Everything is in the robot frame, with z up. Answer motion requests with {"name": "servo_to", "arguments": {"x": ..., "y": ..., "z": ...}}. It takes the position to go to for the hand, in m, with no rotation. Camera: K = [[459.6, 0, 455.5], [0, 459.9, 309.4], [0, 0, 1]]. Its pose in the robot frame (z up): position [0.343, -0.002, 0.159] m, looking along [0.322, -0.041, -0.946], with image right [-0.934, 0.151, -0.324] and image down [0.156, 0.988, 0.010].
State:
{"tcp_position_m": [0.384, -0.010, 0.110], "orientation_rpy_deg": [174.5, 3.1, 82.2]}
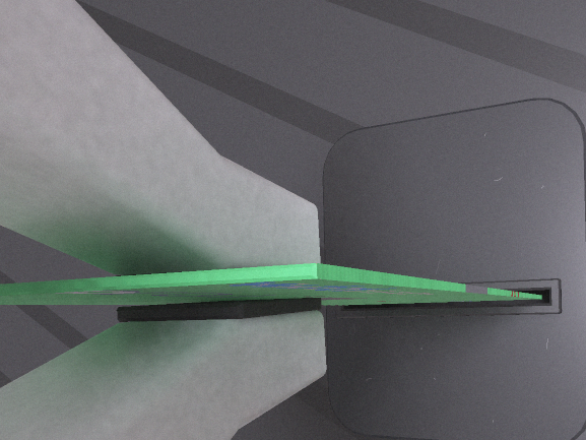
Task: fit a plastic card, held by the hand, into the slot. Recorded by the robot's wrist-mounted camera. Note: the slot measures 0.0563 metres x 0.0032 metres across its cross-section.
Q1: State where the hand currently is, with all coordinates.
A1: [0.384, -0.010, 0.110]

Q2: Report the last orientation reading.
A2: [174.5, 3.1, 82.2]

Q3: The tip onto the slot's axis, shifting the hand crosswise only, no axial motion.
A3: {"name": "servo_to", "arguments": {"x": 0.384, "y": -0.010, "z": 0.110}}
